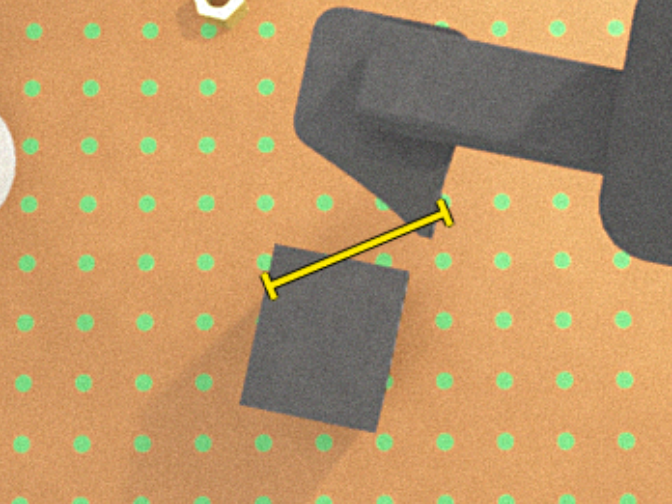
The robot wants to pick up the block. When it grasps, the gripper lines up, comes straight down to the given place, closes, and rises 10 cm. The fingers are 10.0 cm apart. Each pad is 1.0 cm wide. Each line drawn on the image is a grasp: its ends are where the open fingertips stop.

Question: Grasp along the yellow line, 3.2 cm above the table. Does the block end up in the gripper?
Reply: No
